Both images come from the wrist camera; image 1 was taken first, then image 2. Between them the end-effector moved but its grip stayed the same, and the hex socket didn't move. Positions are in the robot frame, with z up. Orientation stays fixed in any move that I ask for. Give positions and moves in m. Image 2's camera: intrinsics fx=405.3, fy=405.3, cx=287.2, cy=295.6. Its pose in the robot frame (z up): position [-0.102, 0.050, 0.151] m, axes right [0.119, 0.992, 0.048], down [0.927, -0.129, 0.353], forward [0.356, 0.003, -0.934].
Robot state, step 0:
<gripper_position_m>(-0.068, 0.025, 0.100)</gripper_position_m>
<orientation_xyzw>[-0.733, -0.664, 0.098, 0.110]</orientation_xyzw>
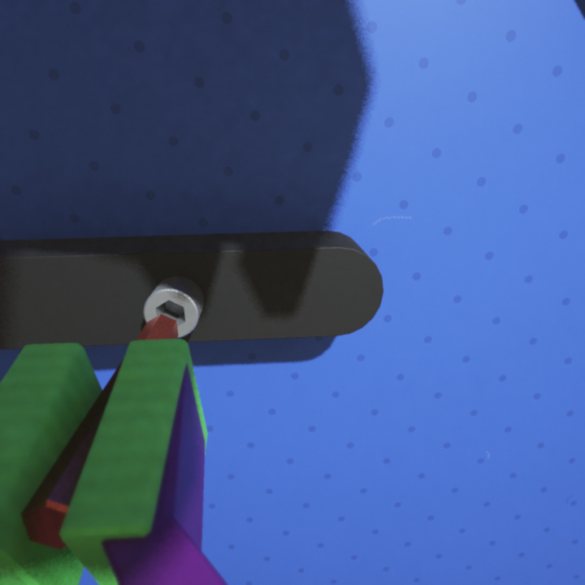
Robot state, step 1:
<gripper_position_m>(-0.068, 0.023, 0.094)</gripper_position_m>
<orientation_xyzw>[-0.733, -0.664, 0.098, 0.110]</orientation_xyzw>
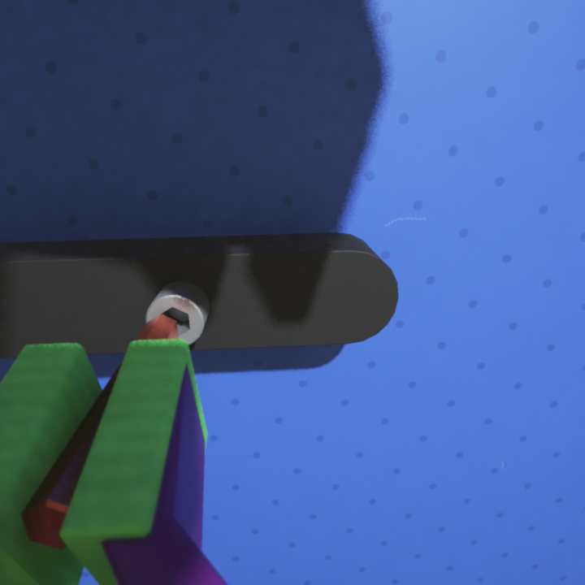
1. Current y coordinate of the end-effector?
0.023 m

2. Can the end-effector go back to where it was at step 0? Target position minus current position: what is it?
(0.000, 0.002, 0.006)

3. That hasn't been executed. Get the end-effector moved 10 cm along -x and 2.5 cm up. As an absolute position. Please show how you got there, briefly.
Now at (-0.068, 0.023, 0.094)
Move by (-0.100, 0.000, 0.025)
x: -0.068 - 0.100 = -0.168
y: 0.023 + 0.000 = 0.023
z: 0.094 + 0.025 = 0.119
=> (-0.168, 0.023, 0.119)
